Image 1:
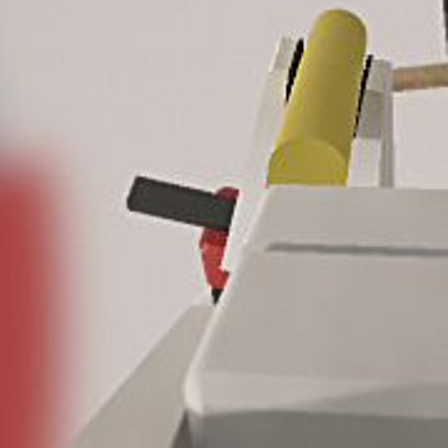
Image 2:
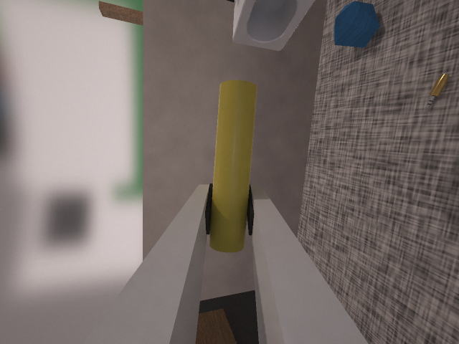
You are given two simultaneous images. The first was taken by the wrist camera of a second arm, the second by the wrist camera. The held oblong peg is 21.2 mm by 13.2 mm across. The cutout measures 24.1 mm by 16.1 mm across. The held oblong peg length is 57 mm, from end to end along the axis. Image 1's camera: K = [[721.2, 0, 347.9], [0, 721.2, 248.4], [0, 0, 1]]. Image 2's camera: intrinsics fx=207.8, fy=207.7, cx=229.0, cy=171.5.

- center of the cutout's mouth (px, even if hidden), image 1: x=359, y=295
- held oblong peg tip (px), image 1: x=304, y=192
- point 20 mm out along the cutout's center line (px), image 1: x=367, y=225
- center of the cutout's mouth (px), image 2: x=270, y=20
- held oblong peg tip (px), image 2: x=238, y=90
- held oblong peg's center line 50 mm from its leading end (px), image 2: x=228, y=222
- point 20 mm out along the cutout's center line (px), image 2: x=268, y=69
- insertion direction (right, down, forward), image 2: [0.05, -1.00, 0.09]
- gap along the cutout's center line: 29 mm
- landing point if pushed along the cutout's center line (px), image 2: x=241, y=16
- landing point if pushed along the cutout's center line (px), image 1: x=275, y=285

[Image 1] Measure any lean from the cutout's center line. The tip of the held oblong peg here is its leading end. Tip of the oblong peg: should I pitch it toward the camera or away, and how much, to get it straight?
Toward, 8.8°

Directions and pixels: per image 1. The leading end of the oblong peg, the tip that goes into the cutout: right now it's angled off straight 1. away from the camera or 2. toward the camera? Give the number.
1

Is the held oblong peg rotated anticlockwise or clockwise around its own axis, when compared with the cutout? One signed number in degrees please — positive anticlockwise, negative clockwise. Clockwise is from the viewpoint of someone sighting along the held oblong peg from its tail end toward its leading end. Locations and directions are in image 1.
11.4

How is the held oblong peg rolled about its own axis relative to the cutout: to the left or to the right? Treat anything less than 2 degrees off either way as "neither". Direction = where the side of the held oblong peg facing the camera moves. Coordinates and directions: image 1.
right
